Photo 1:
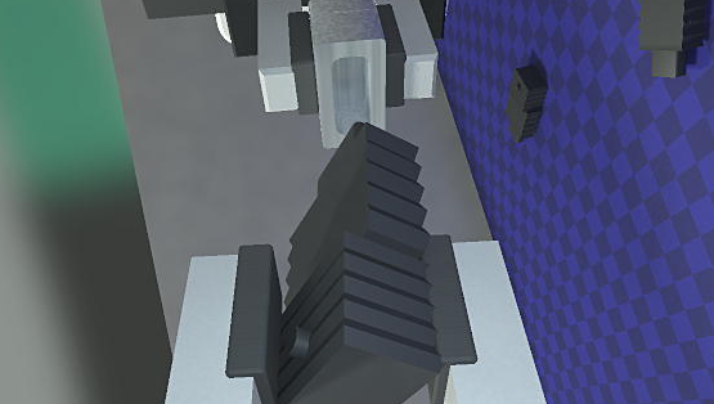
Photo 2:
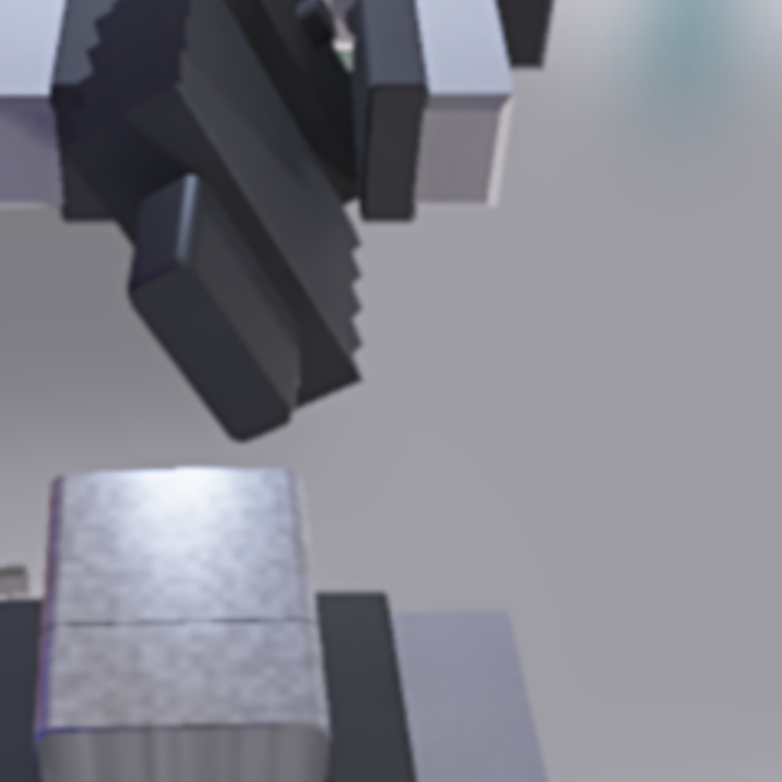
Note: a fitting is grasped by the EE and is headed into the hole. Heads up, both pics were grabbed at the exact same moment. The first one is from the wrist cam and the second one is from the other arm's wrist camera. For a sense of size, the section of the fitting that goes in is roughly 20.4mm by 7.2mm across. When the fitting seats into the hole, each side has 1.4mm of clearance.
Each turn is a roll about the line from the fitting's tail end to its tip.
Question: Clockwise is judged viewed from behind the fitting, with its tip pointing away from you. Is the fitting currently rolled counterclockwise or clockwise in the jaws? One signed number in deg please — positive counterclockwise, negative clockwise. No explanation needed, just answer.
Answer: -31

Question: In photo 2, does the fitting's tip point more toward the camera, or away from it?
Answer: Toward

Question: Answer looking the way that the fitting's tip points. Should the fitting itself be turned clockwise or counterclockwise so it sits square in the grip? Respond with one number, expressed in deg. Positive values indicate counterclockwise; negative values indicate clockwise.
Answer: +31

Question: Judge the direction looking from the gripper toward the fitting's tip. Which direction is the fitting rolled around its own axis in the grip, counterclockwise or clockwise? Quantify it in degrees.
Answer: Clockwise, 31°
